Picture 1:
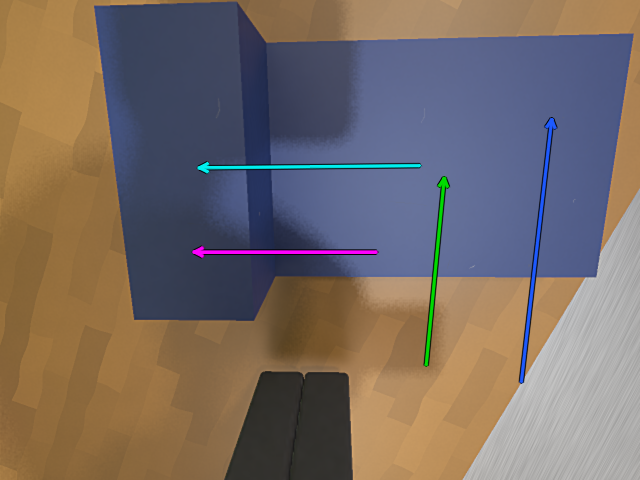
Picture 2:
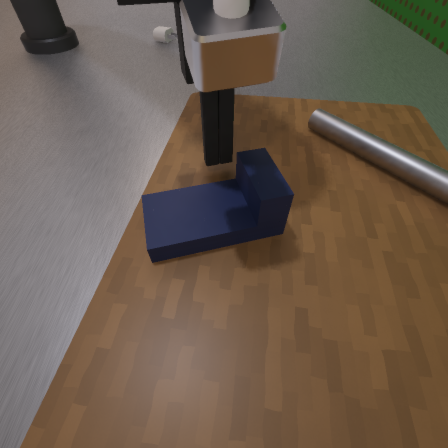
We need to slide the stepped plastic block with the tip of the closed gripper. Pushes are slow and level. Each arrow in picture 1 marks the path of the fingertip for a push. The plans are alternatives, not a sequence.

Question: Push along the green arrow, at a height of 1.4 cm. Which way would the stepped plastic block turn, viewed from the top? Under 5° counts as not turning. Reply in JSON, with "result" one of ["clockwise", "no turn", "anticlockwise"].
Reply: {"result": "anticlockwise"}

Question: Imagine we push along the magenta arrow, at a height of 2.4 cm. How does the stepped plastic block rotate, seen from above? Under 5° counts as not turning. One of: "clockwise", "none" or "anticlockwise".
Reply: clockwise
